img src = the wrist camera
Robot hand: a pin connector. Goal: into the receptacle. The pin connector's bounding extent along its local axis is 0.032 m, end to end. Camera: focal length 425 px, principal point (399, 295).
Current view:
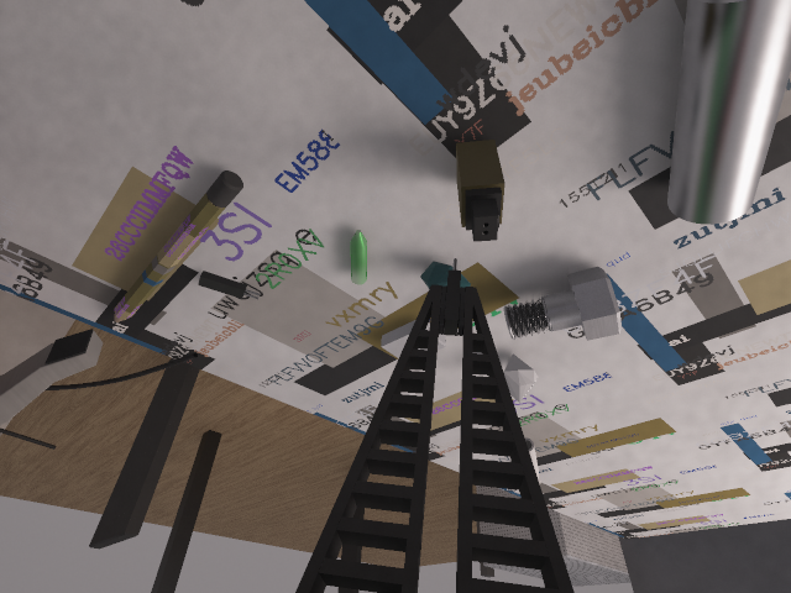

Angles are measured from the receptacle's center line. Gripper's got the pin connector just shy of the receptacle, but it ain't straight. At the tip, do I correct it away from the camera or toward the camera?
Toward
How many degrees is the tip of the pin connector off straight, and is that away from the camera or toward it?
6°, away from the camera
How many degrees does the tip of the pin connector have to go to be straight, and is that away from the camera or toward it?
6°, toward the camera
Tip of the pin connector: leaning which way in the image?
Right
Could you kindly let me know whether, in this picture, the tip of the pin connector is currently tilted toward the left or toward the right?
The tip is tilted toward the right.
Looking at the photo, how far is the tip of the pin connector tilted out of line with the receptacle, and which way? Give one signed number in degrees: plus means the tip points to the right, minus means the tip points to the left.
5°
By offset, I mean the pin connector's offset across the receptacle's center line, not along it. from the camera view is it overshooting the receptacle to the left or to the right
to the left
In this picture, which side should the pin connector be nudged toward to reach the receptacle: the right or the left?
It should be nudged toward the right.
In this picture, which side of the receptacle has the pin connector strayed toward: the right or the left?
It has strayed toward the left.
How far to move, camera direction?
12.6 mm toward the camera.
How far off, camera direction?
12.6 mm too far from the camera.
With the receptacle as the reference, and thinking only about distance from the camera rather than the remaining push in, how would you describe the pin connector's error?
Further from the camera than the target
